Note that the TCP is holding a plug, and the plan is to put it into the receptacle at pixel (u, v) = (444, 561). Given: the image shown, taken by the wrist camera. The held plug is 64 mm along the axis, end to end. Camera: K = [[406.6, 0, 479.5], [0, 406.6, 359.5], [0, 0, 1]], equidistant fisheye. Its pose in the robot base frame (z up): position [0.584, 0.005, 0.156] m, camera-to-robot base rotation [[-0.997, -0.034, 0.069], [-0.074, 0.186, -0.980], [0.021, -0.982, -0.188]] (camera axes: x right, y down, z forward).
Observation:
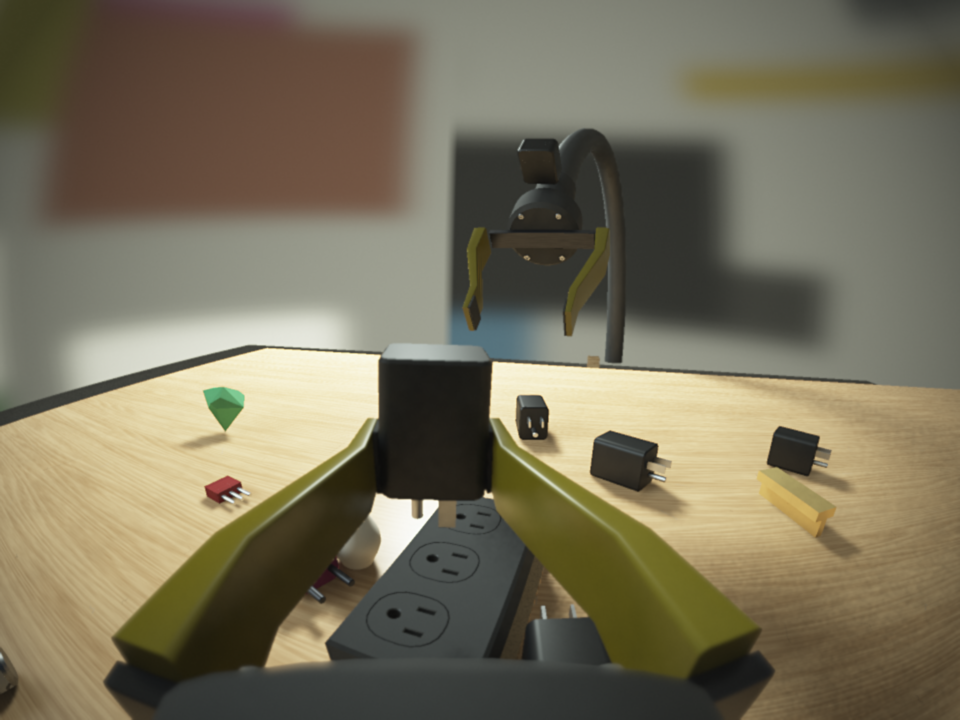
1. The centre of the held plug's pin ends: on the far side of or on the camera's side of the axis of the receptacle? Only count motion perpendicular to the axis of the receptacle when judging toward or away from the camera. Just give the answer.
Camera's side
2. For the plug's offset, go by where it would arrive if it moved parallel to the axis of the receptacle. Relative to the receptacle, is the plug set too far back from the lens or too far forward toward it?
Too far forward toward the lens, 15 mm.
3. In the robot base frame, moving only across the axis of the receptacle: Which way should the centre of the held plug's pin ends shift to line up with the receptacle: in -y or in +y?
-y
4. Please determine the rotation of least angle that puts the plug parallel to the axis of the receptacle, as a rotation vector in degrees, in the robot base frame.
[0, 2, 0]
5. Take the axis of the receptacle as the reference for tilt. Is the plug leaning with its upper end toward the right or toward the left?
Its upper end is leaning toward the right.
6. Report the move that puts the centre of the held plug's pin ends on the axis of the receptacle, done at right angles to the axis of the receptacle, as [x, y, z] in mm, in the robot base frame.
[-1.6, -15.2, 0.0]
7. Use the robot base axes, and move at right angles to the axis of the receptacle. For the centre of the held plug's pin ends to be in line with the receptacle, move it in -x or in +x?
-x
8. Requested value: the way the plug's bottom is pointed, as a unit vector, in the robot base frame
[0.03, -0.01, -1.00]
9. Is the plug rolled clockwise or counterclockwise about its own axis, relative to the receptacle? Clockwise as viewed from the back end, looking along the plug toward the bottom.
Counterclockwise
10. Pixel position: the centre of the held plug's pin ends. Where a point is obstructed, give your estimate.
(432, 517)
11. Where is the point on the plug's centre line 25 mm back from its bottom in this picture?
(433, 459)
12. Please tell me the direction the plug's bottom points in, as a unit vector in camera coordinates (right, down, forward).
[-0.05, 0.98, 0.20]
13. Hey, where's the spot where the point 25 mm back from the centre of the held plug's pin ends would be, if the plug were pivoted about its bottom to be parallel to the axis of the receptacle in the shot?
(431, 459)
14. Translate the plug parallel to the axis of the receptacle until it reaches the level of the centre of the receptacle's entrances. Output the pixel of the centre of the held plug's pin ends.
(435, 582)
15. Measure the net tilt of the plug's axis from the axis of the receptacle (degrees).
2
